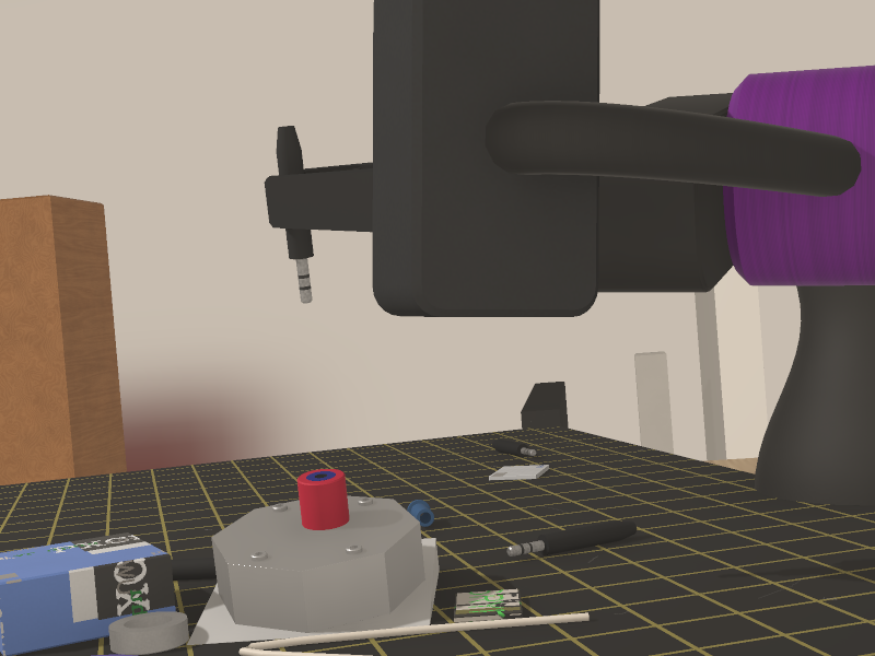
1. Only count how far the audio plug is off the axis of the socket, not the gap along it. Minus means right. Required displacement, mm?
1.4 mm

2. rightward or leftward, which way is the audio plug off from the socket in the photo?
rightward

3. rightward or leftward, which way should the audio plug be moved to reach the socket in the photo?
leftward
